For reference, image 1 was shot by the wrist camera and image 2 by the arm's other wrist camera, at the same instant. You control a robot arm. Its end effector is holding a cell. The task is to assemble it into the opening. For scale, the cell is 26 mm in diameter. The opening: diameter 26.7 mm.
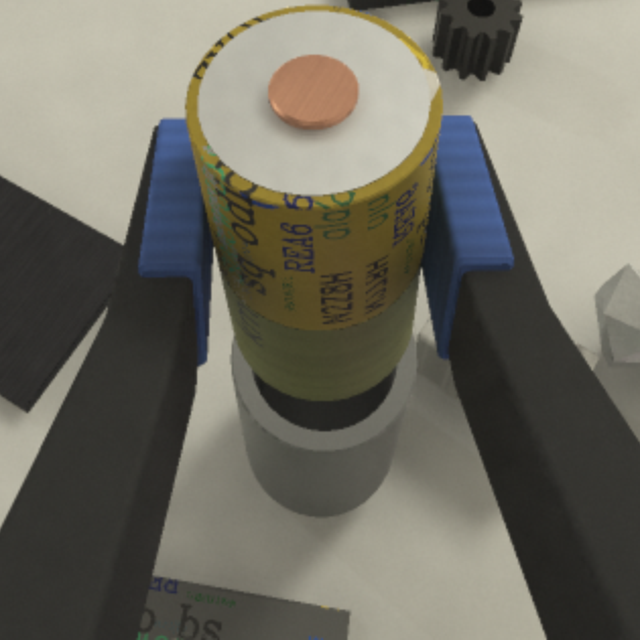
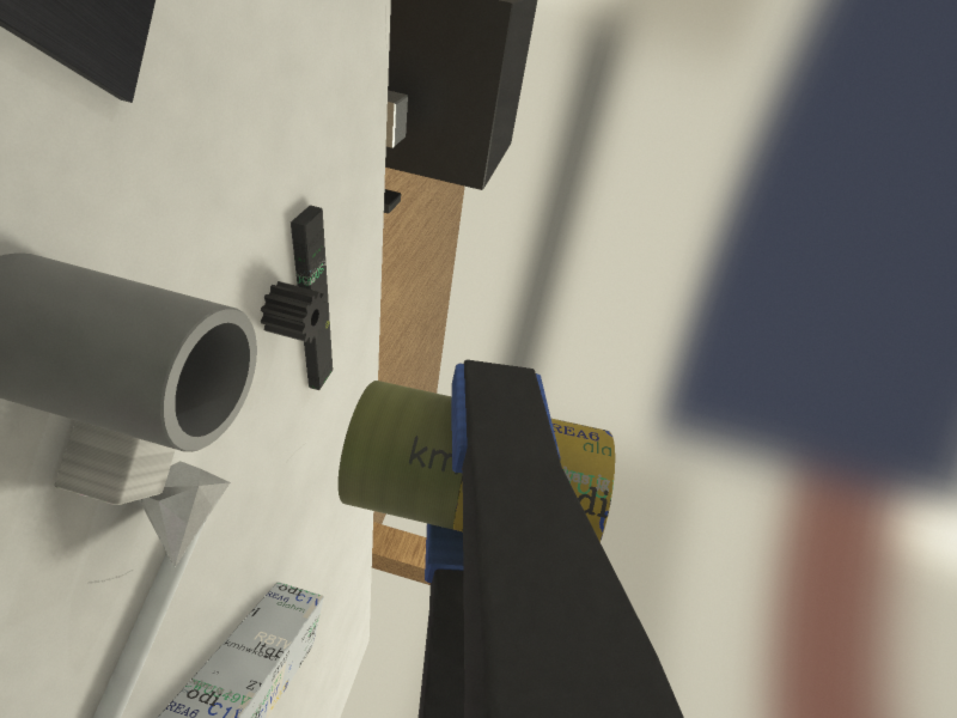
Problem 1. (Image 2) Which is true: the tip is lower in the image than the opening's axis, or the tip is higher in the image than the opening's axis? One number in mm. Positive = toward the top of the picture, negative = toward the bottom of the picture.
-4.2

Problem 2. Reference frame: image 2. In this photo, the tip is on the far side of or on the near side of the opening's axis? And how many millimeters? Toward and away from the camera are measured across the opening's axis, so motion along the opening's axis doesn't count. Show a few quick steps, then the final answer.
Image 2: tip at (360, 440), opening at (216, 379)
Image 1: tip at (322, 309), opening at (324, 353)
Let g be the gap along the axis, d the offset away from image 2's camera, and s the offset downward in image 2
s ≈ 4.2 mm
In image 2 it looks 29.7 mm out along the axis: 0.87 g + 0.49 d - 0.01 s = 29.7
In image 1 it looks -0.5 mm across the axis (right is positive): 0.64 d + 0.77 s = -0.5
Solving: g = 37.5 mm, d = -5.8 mm
Answer: near side, 5.8 mm
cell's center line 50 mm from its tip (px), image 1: (313, 95)
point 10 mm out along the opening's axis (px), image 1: (325, 332)
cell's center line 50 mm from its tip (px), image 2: (598, 494)
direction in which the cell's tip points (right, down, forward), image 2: [-0.98, -0.21, 0.06]
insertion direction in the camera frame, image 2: [-0.96, -0.25, 0.08]
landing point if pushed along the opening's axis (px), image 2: (195, 394)
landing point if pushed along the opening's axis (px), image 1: (319, 393)

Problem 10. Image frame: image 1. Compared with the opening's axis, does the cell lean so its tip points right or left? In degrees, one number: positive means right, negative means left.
2

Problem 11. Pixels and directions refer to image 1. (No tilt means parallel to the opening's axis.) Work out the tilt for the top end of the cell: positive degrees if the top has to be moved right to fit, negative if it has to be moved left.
+2°

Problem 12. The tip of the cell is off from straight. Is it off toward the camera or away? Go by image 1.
toward

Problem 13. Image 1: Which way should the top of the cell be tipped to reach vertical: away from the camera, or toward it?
toward
